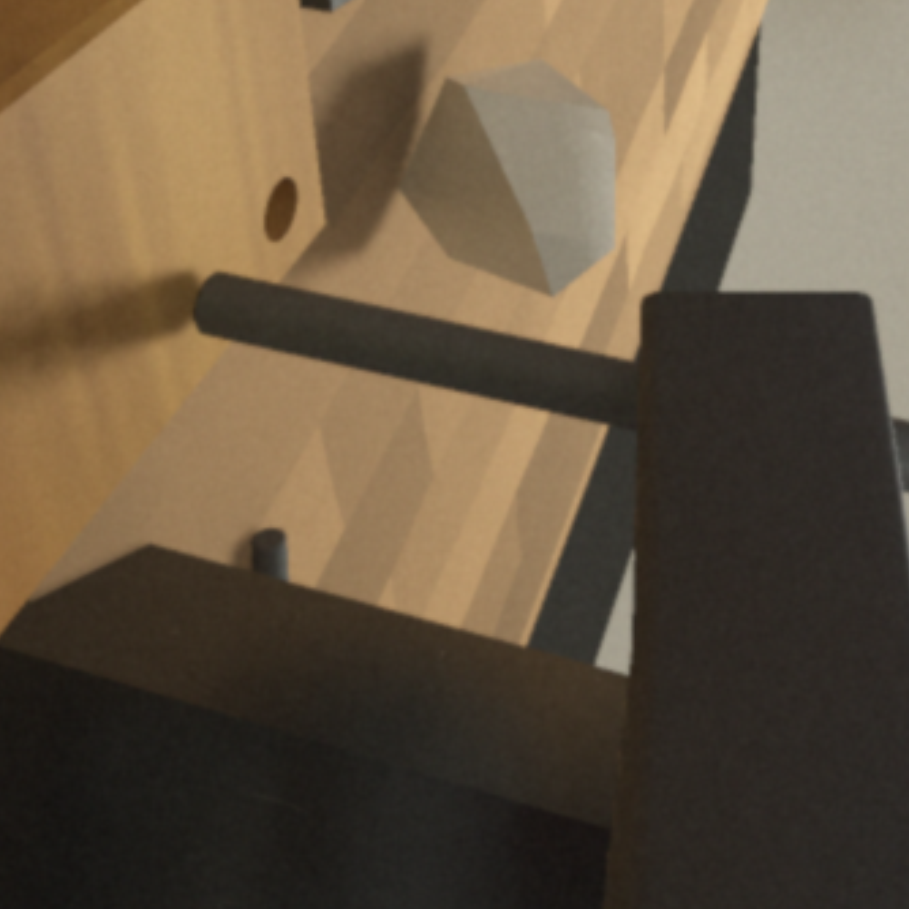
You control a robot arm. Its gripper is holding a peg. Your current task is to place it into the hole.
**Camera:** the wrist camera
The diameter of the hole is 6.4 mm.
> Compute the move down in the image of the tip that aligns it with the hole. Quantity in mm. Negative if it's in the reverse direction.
-9.3

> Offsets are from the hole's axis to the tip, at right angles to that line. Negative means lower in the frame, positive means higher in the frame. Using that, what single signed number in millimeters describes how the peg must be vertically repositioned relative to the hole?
+9.3 mm

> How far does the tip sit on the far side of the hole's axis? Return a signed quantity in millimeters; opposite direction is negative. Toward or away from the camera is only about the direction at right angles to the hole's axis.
-11.5

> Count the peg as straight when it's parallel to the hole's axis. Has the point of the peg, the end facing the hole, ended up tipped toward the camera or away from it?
Toward the camera

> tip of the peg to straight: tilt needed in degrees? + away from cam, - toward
+4°

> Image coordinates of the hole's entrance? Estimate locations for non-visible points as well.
(281, 209)

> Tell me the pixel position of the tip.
(206, 301)

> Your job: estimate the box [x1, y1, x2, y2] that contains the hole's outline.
[264, 176, 297, 242]

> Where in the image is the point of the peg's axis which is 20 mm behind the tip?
(430, 351)

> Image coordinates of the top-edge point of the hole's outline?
(289, 176)

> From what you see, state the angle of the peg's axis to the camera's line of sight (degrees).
66

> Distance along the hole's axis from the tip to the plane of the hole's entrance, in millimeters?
1.2 mm

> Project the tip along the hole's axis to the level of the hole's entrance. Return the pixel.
(194, 298)

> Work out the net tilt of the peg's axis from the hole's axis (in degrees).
4
